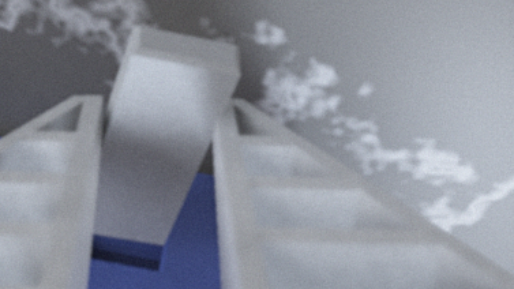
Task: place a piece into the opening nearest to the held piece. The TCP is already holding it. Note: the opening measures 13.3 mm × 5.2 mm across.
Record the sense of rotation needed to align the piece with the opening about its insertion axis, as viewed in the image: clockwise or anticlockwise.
clockwise

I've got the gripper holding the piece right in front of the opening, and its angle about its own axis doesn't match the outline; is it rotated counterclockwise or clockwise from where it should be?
It's rotated 9° counterclockwise from where it should be.

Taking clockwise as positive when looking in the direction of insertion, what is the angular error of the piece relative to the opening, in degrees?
-9°

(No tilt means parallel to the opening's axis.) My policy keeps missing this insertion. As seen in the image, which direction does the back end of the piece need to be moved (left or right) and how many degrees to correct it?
Left, 10 degrees

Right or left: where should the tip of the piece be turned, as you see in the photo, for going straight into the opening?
right

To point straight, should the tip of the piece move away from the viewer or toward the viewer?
toward
